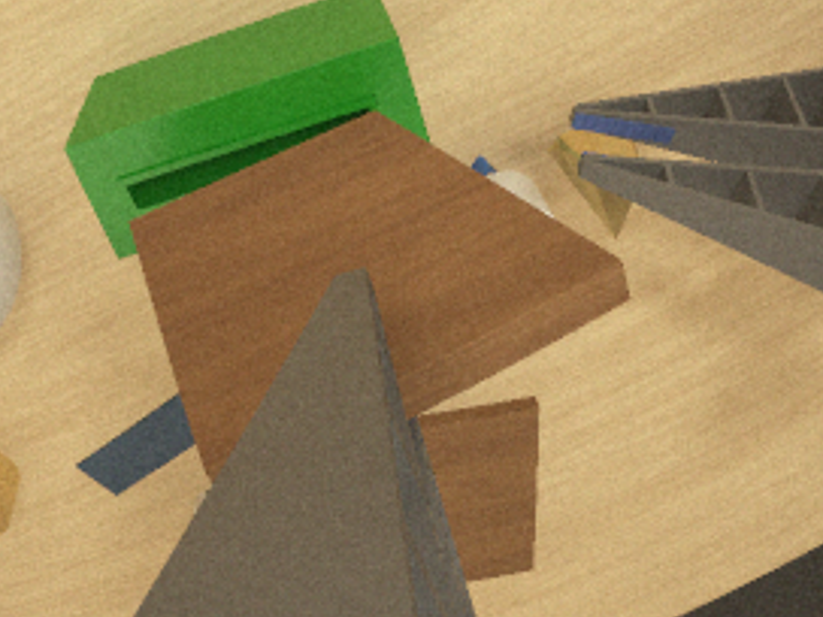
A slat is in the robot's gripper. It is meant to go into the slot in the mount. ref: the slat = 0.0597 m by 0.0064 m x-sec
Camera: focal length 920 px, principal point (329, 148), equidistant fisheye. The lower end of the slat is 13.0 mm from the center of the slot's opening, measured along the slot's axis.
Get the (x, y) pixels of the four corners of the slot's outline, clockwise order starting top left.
(125, 186), (369, 106), (378, 133), (137, 210)
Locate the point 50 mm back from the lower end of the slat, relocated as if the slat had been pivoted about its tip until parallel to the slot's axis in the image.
(260, 309)
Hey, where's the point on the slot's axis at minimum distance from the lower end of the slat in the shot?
(250, 185)
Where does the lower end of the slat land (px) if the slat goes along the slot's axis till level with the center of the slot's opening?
(258, 152)
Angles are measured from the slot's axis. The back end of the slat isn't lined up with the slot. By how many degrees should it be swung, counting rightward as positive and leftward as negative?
-12°
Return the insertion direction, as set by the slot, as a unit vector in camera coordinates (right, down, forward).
[-0.08, -0.43, 0.90]
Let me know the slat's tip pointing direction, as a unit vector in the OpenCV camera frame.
[-0.29, -0.24, 0.93]
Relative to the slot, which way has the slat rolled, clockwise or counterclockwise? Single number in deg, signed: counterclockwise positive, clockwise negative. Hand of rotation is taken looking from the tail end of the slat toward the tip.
1
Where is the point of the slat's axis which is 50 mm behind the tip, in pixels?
(324, 257)
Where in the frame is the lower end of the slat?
(258, 177)
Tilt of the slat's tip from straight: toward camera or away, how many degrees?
Away, 11°
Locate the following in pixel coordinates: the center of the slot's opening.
(250, 159)
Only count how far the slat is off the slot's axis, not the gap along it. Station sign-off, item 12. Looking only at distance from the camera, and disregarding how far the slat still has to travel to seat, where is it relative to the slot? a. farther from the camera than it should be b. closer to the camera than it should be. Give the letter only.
b
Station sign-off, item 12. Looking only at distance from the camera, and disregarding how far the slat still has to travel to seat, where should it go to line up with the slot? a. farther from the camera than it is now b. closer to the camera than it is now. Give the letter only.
a
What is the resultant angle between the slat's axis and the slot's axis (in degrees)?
16°
